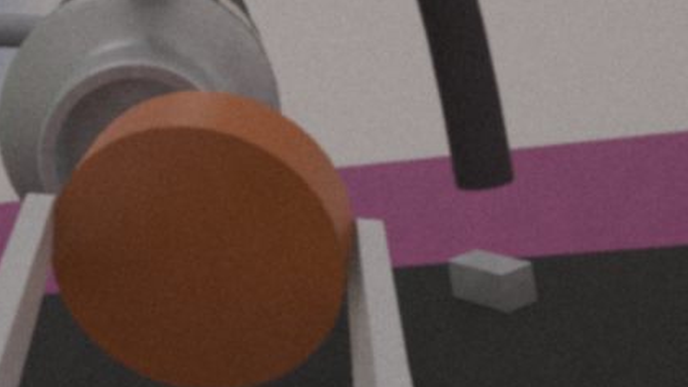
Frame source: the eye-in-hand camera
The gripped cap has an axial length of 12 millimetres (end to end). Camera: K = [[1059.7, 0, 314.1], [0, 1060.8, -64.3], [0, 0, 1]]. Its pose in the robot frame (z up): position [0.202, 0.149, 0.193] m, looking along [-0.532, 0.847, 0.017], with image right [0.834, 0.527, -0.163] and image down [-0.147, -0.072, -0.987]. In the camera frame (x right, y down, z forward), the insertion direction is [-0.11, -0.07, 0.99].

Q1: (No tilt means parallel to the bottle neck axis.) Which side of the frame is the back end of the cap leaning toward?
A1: Left
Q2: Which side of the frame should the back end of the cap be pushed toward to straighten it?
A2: Right
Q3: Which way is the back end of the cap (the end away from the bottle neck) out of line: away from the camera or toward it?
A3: Away from the camera
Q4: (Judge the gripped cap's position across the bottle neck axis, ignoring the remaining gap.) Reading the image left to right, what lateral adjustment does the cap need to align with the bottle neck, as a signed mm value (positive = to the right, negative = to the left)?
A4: -14.9 mm
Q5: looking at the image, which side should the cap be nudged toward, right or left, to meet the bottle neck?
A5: left
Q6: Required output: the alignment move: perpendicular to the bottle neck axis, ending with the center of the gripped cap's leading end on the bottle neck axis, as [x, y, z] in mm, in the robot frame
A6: [-12.2, -9.4, 0.0]
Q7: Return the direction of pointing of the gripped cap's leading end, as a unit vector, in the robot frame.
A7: [-0.35, 0.90, 0.27]
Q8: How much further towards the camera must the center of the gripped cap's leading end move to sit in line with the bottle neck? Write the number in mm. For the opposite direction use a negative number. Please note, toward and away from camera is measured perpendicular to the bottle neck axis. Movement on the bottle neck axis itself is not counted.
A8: -3.7
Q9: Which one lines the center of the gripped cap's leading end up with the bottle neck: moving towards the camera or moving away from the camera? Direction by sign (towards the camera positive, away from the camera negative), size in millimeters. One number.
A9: -3.7
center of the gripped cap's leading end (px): (213, 219)
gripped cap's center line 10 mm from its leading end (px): (198, 254)
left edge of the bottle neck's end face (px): (40, 149)
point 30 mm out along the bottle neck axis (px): (124, 202)
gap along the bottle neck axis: 47.5 mm
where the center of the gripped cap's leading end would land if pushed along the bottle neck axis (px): (209, 141)
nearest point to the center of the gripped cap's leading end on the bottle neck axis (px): (117, 237)
